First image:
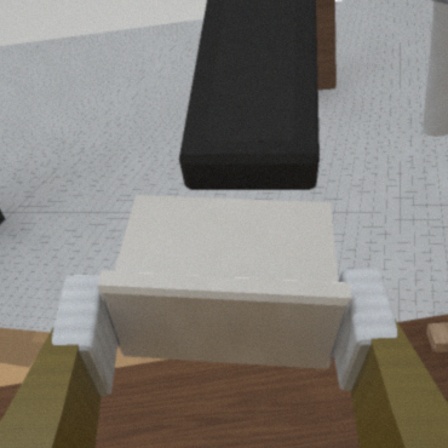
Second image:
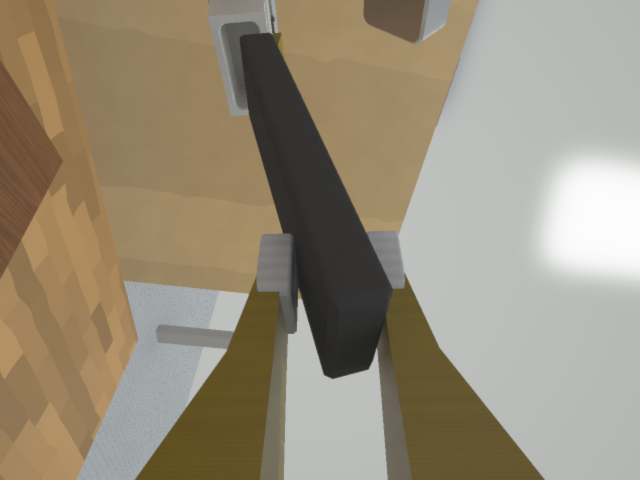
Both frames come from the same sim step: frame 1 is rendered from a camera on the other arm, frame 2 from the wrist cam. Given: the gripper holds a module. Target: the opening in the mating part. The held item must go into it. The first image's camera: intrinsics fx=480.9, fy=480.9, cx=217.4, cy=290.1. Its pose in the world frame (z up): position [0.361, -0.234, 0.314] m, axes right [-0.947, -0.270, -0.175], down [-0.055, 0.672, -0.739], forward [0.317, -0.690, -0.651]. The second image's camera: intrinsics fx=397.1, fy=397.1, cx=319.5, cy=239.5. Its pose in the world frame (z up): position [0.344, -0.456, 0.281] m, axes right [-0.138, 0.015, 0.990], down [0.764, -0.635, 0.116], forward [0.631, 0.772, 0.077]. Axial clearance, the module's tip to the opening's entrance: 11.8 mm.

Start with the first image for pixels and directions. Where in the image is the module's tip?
x=248, y=177

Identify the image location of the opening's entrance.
x=232, y=233

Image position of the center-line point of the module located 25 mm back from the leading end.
x=254, y=97

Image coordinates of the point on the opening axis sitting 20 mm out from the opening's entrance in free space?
x=237, y=170

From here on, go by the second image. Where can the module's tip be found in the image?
x=259, y=77

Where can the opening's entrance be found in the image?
x=246, y=69

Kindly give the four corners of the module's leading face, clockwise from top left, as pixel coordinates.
x=243, y=37, x=268, y=35, x=273, y=110, x=252, y=113

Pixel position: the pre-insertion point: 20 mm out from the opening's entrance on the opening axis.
x=246, y=99

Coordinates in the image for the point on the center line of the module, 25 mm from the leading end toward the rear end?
x=274, y=117

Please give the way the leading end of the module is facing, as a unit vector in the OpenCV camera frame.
[-0.27, -0.73, 0.63]

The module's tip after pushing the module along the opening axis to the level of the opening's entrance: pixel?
x=258, y=60

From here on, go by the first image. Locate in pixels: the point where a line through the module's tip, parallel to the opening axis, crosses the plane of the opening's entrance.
x=245, y=216

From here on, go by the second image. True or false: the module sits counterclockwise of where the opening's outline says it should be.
False.

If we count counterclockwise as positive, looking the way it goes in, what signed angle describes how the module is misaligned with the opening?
-3°

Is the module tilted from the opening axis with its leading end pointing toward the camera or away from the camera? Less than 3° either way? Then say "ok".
ok

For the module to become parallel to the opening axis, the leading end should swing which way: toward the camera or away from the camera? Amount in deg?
2° toward

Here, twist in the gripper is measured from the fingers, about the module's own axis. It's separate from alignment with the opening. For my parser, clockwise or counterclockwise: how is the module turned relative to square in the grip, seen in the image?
clockwise

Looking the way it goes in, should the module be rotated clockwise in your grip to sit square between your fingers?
No

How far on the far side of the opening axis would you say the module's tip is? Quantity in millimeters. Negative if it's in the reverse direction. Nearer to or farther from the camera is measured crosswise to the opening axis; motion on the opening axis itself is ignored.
-3

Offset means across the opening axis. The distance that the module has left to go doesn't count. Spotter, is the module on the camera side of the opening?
Yes

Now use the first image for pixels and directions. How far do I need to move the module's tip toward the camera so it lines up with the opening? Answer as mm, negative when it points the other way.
-5

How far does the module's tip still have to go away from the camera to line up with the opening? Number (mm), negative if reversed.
5
